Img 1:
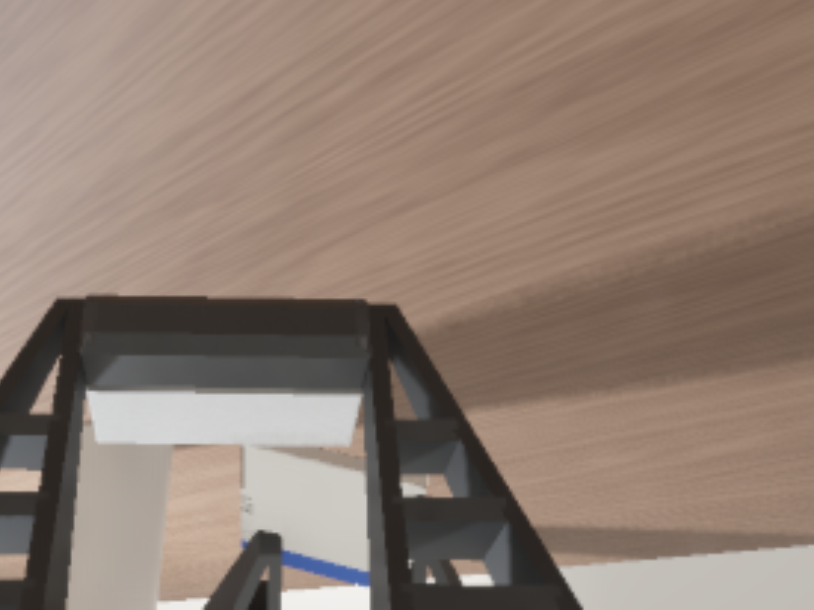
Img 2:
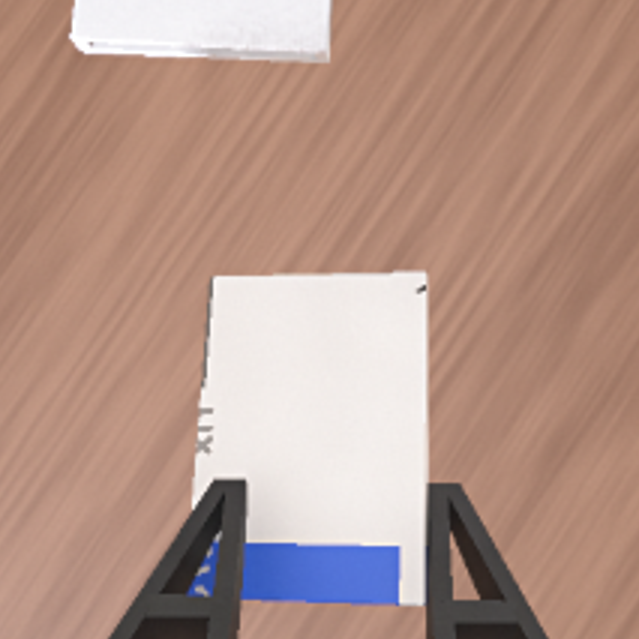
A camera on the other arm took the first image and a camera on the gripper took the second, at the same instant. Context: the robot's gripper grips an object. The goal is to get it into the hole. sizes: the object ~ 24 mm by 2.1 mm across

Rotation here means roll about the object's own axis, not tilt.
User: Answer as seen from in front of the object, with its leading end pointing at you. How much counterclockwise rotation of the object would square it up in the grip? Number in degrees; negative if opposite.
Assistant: +14
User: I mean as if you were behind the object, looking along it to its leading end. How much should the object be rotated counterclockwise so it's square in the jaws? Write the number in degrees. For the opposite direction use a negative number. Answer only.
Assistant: -14
